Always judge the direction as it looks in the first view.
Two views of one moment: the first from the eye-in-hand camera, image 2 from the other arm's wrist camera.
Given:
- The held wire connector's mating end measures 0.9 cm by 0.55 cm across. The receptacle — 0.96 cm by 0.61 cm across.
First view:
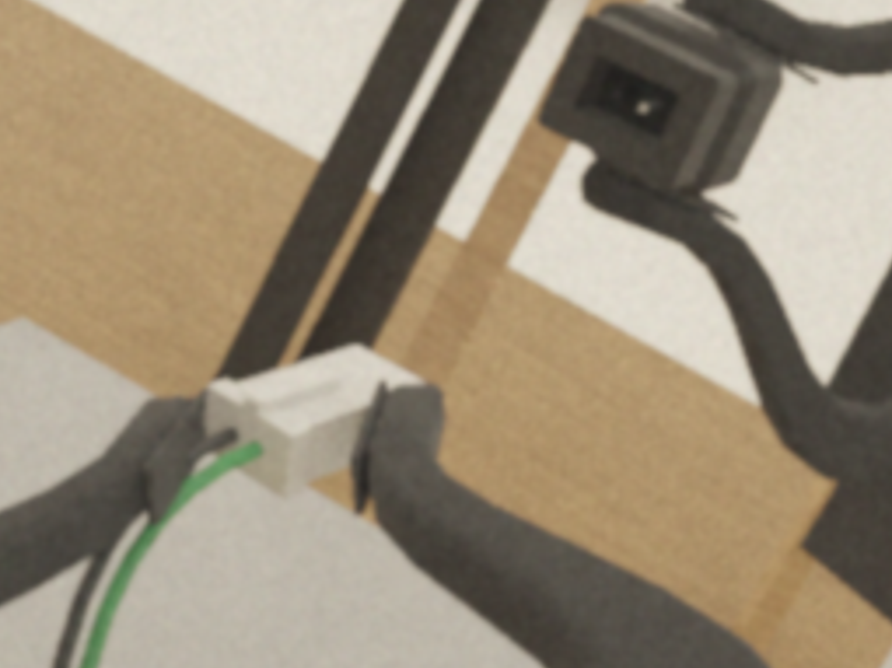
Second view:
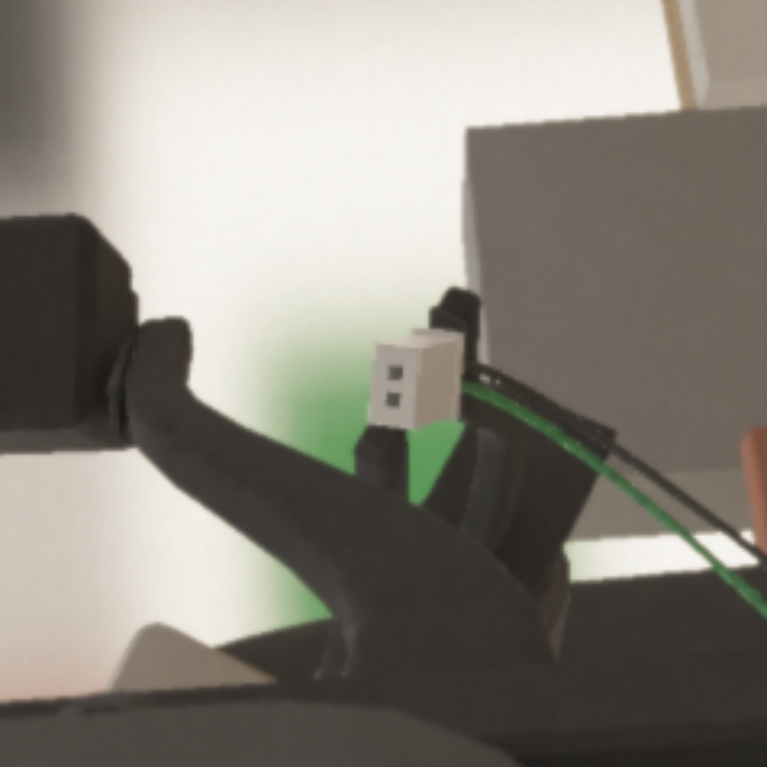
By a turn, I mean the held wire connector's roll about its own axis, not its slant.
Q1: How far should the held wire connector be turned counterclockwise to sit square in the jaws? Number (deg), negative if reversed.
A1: 16.5
